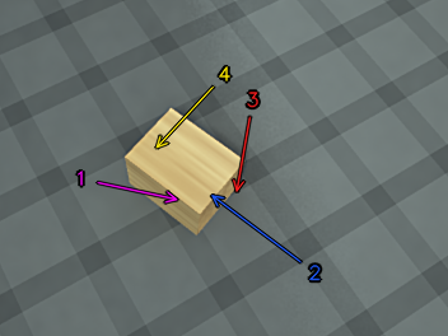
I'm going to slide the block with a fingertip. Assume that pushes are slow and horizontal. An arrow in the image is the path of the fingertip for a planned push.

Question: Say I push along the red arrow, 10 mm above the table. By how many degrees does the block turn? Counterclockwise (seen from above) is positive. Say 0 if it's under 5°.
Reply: -38
